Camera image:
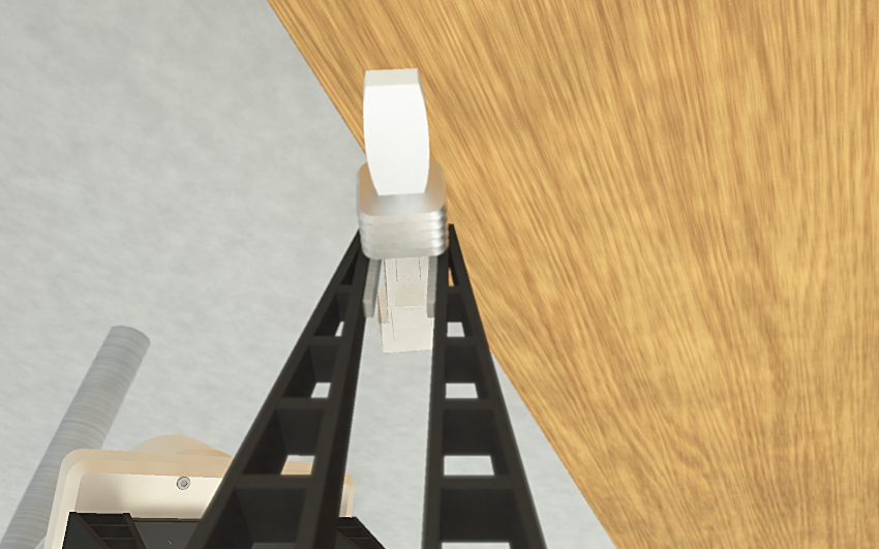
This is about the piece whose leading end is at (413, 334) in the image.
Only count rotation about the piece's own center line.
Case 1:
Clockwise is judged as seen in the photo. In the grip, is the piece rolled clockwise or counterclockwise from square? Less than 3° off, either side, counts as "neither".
Counterclockwise

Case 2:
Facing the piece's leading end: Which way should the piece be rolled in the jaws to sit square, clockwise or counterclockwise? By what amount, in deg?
Counterclockwise, 6°
